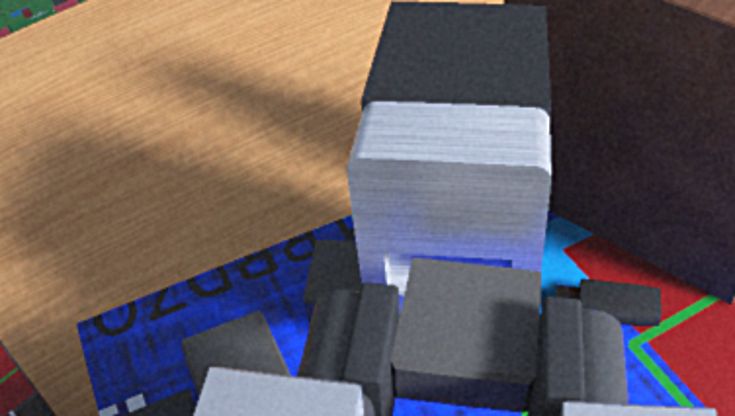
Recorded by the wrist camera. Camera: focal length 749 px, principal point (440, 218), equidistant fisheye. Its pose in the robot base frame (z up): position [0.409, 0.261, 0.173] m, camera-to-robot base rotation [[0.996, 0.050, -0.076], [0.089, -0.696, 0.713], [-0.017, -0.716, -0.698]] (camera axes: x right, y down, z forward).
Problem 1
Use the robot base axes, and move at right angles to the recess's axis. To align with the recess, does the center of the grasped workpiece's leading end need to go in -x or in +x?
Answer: -x
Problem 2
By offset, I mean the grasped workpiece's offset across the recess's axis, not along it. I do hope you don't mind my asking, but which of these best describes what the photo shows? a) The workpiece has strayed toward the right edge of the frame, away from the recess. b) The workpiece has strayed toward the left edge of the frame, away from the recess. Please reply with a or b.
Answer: a
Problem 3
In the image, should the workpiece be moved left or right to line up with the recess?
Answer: Left
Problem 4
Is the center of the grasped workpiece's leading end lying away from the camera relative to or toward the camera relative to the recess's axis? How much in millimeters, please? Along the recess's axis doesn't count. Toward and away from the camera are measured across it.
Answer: Toward, 8.4 mm
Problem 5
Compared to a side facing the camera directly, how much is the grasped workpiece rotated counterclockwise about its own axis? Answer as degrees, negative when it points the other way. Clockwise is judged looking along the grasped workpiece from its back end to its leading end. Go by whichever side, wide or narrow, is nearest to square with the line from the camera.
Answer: 1.6
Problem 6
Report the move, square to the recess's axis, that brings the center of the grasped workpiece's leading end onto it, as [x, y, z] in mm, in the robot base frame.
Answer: [-5.9, 0.0, -8.1]
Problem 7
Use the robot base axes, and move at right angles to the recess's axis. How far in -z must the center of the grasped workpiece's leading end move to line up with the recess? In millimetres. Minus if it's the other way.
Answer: 8.1
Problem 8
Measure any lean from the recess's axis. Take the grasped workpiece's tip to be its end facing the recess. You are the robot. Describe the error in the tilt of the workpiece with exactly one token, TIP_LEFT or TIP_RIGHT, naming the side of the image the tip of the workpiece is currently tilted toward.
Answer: TIP_RIGHT
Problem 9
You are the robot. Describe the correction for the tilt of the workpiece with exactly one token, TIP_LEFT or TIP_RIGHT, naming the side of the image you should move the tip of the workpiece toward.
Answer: TIP_LEFT
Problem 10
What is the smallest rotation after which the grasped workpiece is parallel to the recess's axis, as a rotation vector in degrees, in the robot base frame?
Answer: [0, 0, 2]
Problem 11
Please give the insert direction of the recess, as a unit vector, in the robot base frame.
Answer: [0.00, 1.00, 0.00]
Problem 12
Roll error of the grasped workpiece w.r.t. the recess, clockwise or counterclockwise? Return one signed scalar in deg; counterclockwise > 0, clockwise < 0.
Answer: -2.3
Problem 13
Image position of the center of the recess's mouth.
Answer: (448, 277)
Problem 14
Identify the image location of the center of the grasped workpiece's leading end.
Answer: (475, 280)
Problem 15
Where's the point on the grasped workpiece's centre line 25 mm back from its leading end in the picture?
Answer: (460, 391)
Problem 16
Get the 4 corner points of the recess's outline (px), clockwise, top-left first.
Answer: (383, 252), (512, 259), (509, 301), (388, 294)
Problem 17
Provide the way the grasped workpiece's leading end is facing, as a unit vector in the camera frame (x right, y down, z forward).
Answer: [0.13, -0.70, 0.71]
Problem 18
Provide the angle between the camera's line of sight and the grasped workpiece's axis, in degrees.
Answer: 49.4°
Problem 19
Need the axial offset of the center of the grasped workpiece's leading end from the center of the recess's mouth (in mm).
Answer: 7.4 mm
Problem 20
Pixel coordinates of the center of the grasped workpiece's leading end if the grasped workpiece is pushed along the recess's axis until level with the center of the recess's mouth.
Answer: (477, 252)
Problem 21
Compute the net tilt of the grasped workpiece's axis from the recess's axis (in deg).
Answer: 2.4°
